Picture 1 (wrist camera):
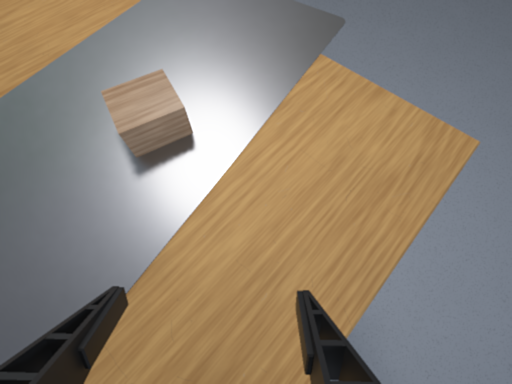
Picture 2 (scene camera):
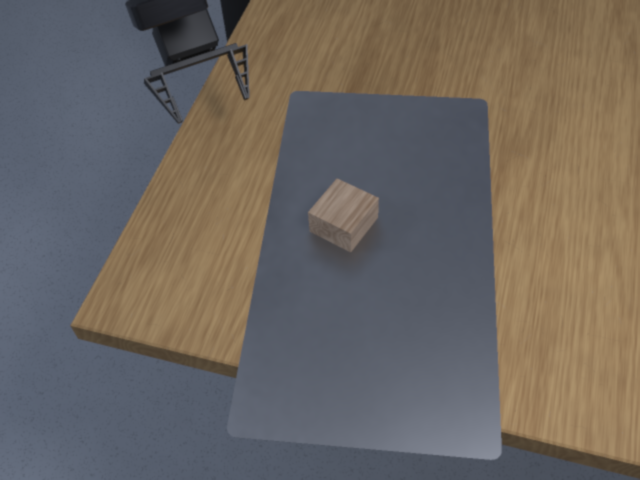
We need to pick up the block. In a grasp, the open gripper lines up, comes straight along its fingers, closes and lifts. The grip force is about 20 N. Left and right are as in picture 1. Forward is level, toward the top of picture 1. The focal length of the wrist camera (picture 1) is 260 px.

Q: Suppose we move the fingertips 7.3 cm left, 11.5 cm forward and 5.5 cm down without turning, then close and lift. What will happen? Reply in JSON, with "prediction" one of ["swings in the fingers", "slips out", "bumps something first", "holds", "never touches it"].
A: {"prediction": "slips out"}

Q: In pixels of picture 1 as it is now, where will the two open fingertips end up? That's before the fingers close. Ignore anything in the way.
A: (99, 145) and (184, 146)

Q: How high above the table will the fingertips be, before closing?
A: 1.4 cm
